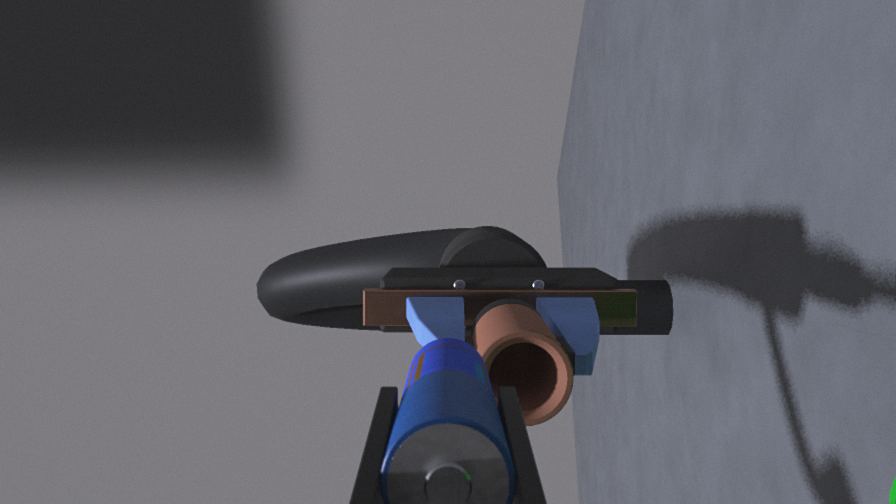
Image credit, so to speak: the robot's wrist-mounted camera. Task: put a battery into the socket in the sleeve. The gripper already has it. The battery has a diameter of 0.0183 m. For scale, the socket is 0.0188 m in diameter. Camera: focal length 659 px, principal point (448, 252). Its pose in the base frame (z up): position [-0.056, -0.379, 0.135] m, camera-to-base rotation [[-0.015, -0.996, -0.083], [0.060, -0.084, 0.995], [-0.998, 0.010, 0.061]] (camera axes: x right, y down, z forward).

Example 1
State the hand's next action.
Tilt the battery's back end 2.8° toward the bottom of the picture, pivoting on its tip. Shift the battery 20 mm right and 7 mm toward the bottom of the picture. Then push it straight in.

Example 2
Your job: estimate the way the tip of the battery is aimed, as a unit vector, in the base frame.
[-0.05, 1.00, 0.06]

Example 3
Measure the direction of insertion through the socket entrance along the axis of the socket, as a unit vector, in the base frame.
[0.00, 1.00, 0.04]

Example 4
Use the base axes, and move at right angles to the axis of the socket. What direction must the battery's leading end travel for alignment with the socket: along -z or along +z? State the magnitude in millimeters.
20 mm -z

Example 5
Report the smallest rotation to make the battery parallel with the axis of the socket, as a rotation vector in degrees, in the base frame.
[-1, 0, -3]

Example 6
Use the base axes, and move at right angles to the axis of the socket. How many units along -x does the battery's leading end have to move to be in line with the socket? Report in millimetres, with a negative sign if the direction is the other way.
7
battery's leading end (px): (447, 376)
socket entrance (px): (524, 378)
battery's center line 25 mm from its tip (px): (447, 405)
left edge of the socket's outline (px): (489, 378)
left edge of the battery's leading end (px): (408, 376)
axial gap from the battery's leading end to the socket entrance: 22 mm
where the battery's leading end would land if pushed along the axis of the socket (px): (449, 354)
